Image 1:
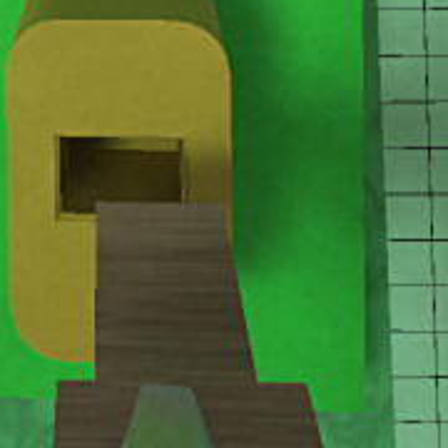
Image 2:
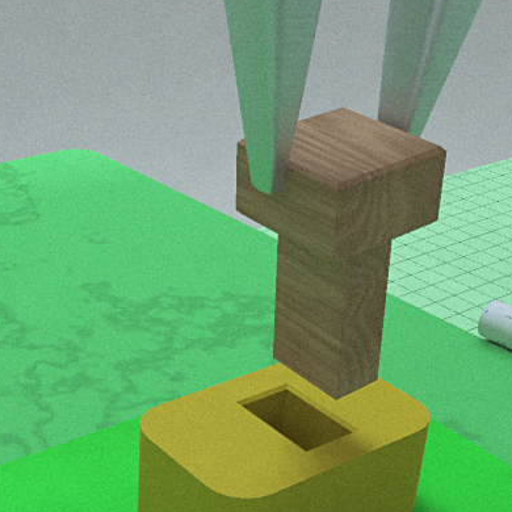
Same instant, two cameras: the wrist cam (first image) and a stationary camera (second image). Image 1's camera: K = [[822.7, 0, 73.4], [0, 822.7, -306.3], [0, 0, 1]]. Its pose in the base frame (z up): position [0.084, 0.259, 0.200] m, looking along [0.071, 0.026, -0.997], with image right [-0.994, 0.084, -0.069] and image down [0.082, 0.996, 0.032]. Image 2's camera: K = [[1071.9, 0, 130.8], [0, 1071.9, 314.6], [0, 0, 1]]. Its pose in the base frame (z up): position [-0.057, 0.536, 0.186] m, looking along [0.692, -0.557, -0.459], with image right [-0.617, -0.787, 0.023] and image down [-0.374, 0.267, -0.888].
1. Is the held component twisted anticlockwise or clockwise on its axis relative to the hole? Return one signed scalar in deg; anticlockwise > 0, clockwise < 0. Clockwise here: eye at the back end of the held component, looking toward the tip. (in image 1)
0

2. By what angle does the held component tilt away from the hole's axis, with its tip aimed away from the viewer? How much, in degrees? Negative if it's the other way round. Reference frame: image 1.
-5

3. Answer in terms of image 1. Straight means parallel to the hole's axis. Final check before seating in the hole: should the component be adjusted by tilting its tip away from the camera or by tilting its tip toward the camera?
It should be adjusted by tilting its tip 5° away from the camera.

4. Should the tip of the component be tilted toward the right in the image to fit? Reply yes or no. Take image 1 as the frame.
yes

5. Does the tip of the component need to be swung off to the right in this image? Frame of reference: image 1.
Yes.

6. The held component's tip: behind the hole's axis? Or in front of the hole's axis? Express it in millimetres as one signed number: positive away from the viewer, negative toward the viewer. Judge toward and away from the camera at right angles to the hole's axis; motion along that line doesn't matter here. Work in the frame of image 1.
-1

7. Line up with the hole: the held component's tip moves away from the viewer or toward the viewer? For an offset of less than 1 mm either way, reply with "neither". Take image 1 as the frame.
neither
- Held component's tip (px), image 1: [159, 237]
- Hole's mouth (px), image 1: [121, 179]
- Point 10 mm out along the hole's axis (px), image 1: [120, 212]
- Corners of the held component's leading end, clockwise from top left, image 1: [96, 202], [222, 202], [222, 271], [97, 270]
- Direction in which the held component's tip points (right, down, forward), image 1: [0.04, -0.13, 0.99]
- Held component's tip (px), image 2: [324, 368]
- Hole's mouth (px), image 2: [296, 415]
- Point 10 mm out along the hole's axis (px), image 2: [300, 381]
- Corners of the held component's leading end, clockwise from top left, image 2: [272, 357], [313, 339], [377, 380], [336, 400]
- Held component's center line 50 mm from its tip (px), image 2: [337, 177]
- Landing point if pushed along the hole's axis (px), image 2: [316, 427]
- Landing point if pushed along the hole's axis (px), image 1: [156, 177]

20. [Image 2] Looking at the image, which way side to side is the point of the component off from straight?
Right
